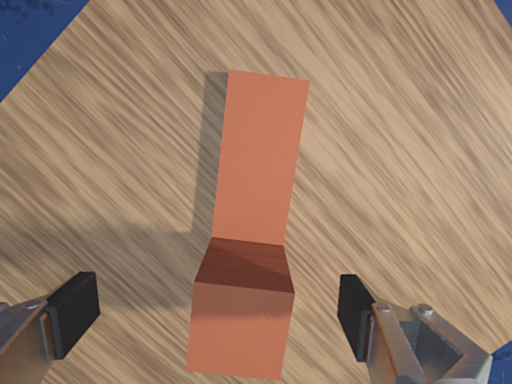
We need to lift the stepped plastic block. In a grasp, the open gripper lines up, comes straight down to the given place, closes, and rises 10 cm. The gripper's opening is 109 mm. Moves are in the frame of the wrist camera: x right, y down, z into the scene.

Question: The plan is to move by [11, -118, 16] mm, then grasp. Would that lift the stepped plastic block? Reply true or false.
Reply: false

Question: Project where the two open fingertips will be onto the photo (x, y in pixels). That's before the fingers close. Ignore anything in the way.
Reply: [138, 51] and [351, 54]

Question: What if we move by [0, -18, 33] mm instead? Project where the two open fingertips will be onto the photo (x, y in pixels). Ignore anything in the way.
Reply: [130, 242] and [321, 244]

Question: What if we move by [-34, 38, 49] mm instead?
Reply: [87, 326] and [262, 327]
